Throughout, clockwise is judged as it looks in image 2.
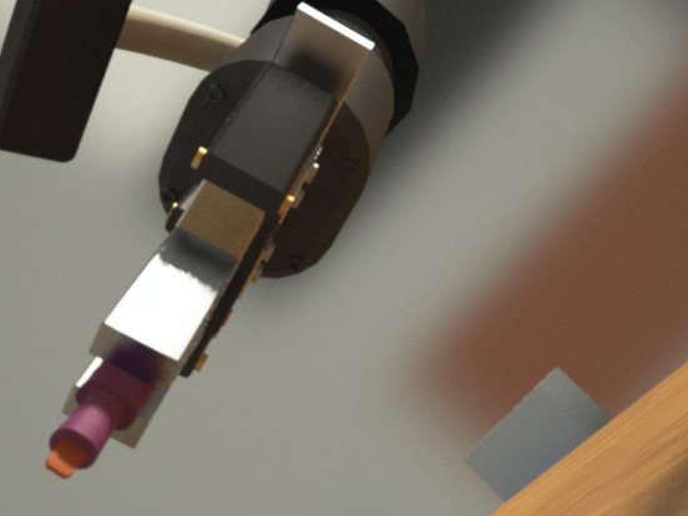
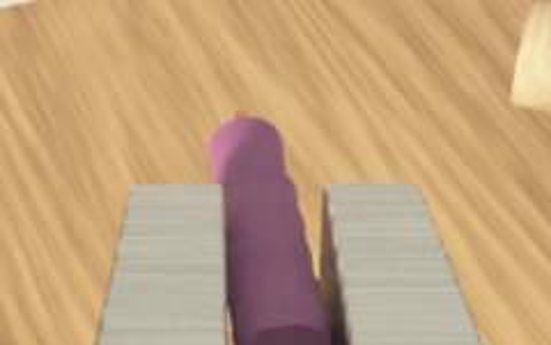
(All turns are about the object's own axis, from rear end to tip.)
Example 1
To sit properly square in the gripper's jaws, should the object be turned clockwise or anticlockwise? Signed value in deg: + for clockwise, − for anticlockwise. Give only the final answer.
7.7
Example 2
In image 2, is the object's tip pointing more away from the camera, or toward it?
away
